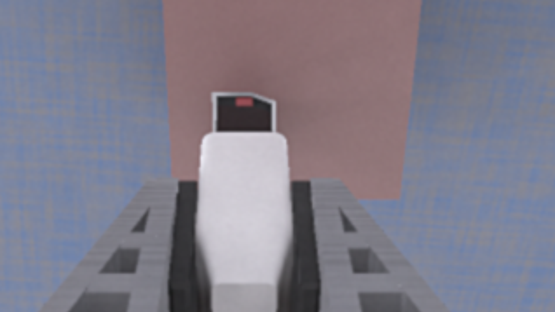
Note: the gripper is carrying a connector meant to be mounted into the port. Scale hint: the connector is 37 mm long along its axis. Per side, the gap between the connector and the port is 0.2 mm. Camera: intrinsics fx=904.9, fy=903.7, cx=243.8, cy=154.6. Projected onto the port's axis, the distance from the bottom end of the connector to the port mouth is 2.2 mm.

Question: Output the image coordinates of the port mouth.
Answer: (244, 122)
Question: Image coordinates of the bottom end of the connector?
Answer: (244, 130)
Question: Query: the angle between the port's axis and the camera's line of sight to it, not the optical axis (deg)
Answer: 30
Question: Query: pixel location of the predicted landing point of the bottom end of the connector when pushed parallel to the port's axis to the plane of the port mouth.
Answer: (244, 122)
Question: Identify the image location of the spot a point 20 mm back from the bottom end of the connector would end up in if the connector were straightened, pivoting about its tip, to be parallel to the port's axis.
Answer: (244, 216)
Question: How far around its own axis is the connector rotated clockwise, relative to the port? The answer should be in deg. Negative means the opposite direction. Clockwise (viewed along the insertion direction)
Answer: 0
